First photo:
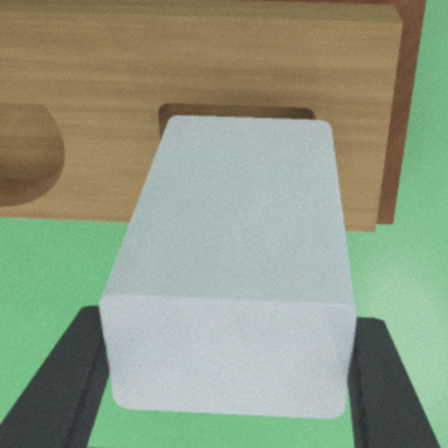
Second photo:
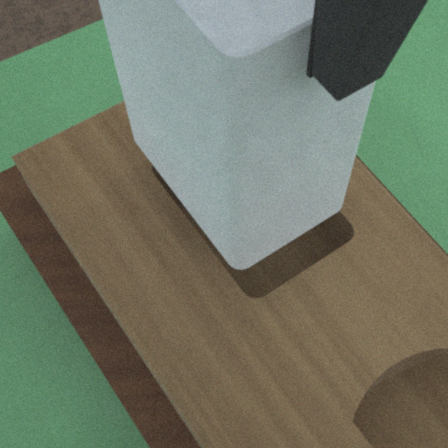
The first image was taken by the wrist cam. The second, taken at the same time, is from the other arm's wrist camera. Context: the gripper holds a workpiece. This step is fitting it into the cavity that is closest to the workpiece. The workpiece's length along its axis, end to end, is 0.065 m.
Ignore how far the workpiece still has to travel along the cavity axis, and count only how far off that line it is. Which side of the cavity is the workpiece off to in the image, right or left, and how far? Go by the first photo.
Right, 4 mm
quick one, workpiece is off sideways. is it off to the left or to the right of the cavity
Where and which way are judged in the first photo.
to the right
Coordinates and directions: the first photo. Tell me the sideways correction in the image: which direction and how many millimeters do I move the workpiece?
Left, 4 mm
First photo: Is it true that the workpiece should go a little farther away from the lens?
Yes
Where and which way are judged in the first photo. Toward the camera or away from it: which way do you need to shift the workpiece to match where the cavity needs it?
Away
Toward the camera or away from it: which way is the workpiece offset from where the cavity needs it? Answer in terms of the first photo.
Toward
